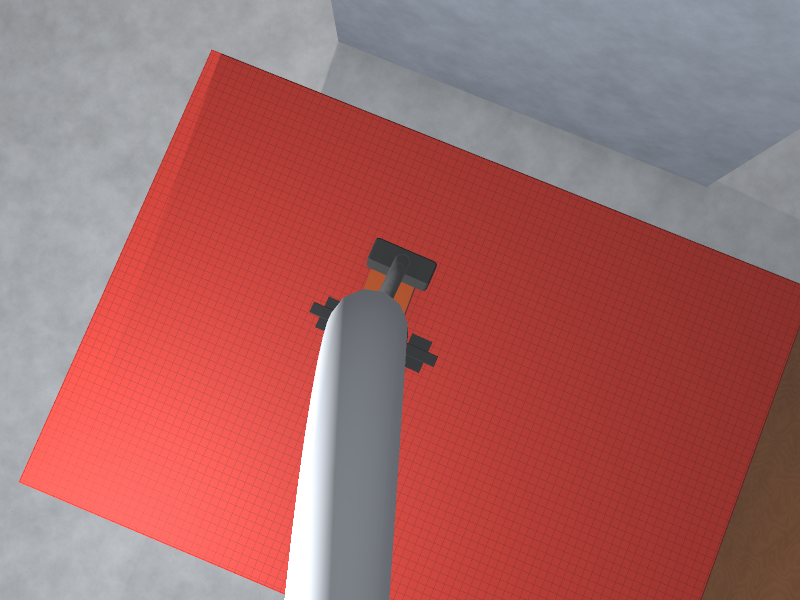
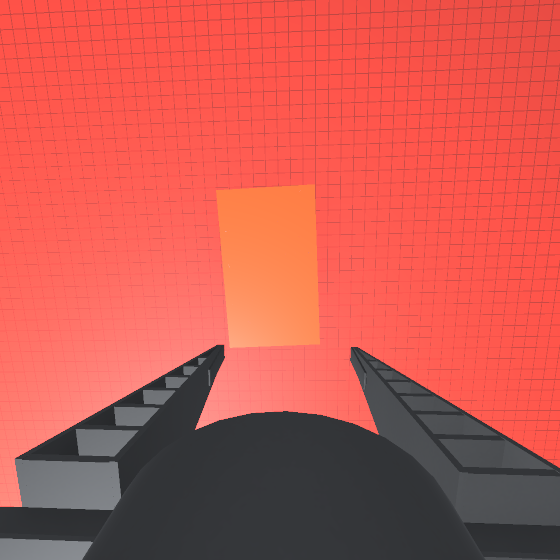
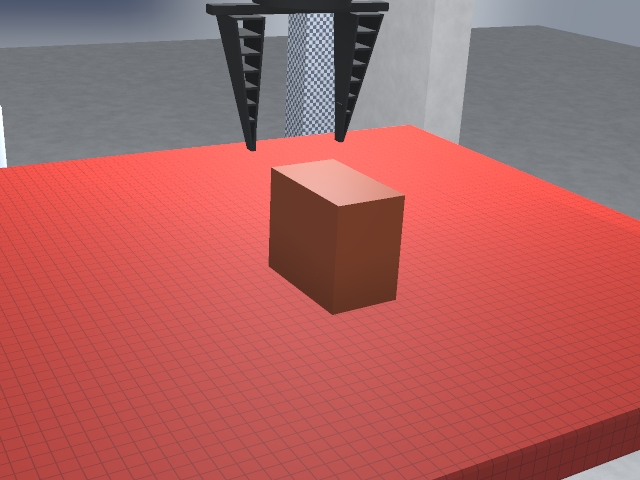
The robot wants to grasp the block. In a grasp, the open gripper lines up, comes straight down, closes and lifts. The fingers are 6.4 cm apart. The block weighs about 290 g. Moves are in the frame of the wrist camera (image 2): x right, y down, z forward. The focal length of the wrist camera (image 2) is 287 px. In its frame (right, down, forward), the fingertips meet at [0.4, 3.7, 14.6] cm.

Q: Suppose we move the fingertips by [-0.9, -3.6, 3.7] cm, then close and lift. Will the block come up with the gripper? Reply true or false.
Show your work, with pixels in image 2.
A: Open fingertips: [221, 280] and [321, 282]
Their height above the table: 4.7 cm
Way in: clear.
The fingers overlap it by 2.8 cm from their tips.
Width at the pads: 5.0 cm
Once gripped, the pads press on it head-on.
Weight: about 290 g
Center of mass: [273, 262], 1.1 cm horizontally from the middle of where it's gripped
The pads can hold that.
Answer: true
